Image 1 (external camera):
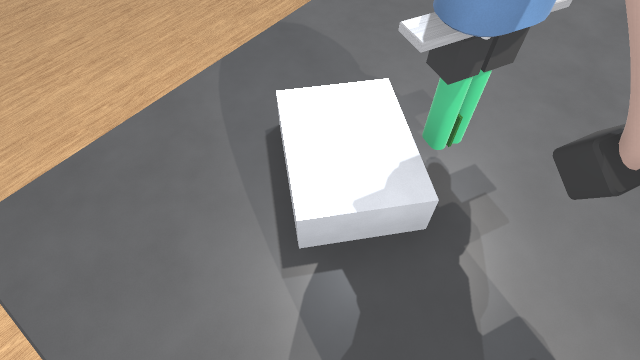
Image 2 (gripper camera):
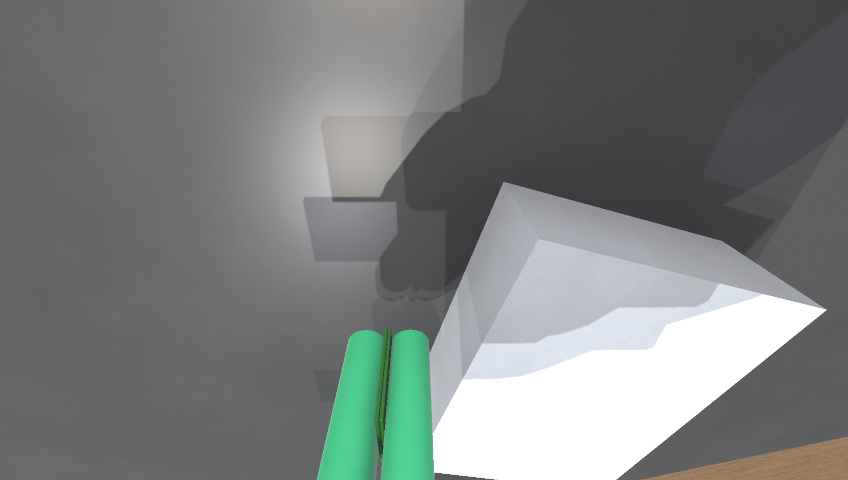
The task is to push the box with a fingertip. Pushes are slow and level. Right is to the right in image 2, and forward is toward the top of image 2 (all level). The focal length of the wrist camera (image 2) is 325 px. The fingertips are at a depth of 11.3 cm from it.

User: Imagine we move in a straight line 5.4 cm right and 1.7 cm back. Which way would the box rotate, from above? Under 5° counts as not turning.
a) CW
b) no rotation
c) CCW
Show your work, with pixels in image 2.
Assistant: The push goes from [389, 349] to [536, 377].
In image 2, it goes mostly right.
The center of mass is at [560, 361]. Projected to the push's height, it's at [570, 384].
The push's line passes through the center of mass.
Pushing right, through the center of mass, slides it with almost no turn.
Answer: b

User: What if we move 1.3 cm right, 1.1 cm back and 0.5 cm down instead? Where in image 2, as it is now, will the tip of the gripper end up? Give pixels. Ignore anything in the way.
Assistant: [426, 358]

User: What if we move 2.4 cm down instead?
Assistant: [393, 301]

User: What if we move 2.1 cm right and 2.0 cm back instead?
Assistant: [447, 384]

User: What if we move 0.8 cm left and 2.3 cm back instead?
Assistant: [372, 390]
